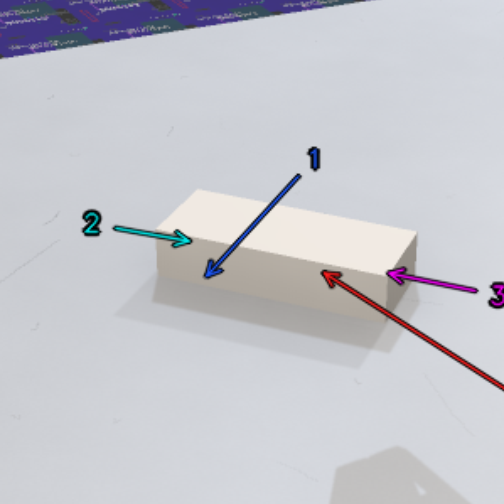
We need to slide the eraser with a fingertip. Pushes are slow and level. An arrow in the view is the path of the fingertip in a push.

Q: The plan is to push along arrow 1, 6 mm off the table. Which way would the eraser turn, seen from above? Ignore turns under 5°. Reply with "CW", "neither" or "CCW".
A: CCW
